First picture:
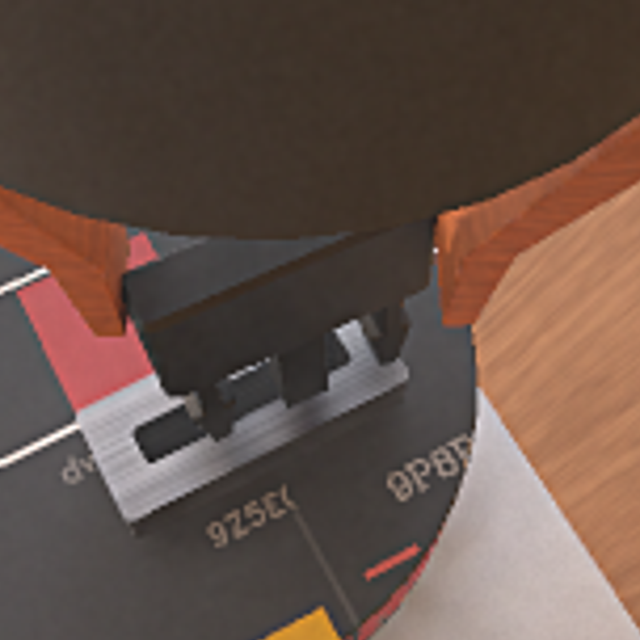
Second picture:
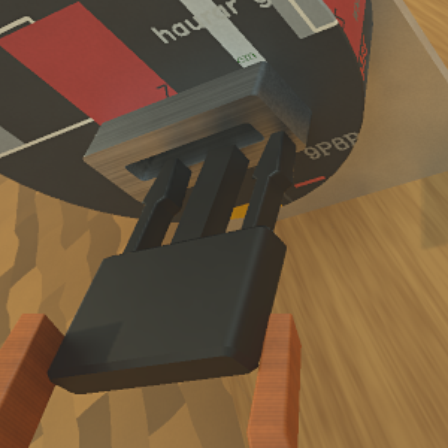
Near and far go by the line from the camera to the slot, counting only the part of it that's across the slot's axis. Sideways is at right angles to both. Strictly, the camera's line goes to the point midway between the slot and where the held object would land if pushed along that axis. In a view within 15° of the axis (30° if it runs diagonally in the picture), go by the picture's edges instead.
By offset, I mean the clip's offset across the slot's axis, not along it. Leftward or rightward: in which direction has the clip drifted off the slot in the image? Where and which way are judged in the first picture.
Rightward

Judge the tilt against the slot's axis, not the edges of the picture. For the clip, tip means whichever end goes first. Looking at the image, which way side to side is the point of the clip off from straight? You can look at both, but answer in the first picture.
Right

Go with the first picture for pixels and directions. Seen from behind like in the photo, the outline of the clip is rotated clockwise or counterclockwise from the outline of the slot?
clockwise

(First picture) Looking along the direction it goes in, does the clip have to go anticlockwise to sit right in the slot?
Yes

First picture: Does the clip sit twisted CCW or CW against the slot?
It sits twisted 3.5° CW.

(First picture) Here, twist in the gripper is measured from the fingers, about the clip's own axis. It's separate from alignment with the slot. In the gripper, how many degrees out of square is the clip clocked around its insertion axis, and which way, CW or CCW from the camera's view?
22.9° CCW

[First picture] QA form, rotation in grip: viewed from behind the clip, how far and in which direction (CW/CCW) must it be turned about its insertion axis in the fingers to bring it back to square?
22.9° CW
